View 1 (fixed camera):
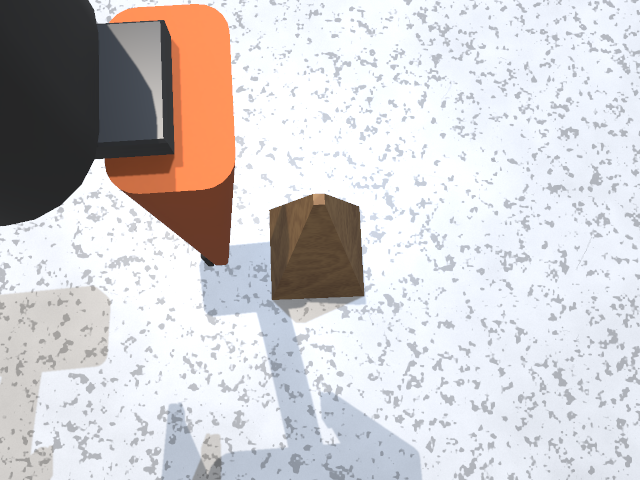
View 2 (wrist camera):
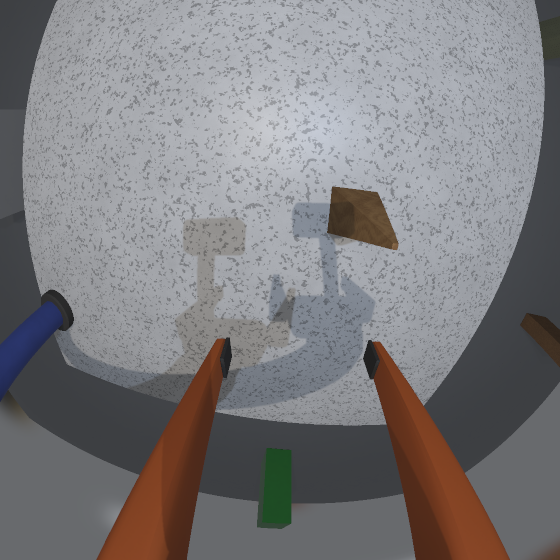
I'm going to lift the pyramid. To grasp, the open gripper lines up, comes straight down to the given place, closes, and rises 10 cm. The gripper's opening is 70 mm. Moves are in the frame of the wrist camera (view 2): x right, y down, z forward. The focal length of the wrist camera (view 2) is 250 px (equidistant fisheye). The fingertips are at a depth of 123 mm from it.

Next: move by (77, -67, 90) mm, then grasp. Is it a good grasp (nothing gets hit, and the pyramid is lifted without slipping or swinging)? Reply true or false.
true

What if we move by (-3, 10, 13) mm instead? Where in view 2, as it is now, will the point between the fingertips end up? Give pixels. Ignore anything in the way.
(291, 359)

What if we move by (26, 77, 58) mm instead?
(324, 417)
